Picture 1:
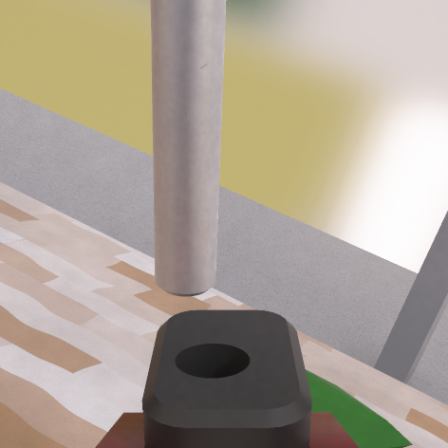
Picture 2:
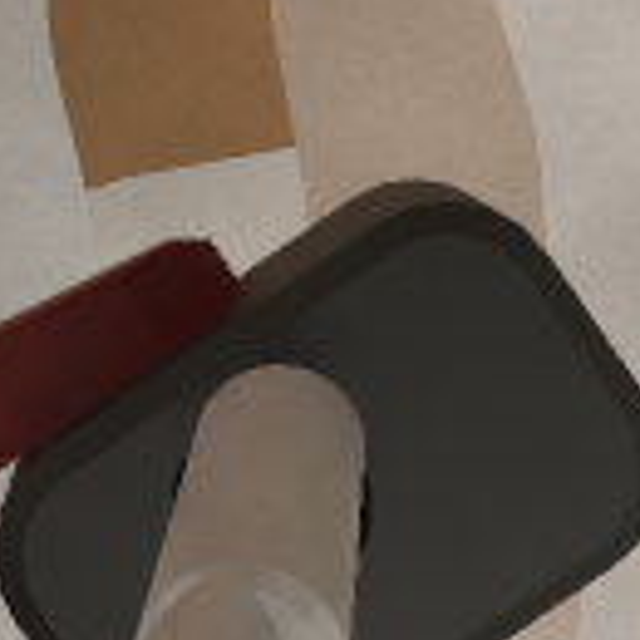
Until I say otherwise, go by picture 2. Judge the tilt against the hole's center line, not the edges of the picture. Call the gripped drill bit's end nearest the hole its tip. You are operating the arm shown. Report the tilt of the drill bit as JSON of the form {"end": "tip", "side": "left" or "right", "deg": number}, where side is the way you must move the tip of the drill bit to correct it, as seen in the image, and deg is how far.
{"end": "tip", "side": "left", "deg": 4.0}
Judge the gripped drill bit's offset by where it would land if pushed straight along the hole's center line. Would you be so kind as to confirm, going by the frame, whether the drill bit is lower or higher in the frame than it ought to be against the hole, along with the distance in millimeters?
Higher, 5.2 mm
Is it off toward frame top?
Yes
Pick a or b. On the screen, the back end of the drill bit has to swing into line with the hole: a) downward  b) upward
b
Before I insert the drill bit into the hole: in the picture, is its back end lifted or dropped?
Dropped
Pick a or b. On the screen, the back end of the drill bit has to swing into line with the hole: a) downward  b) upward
b
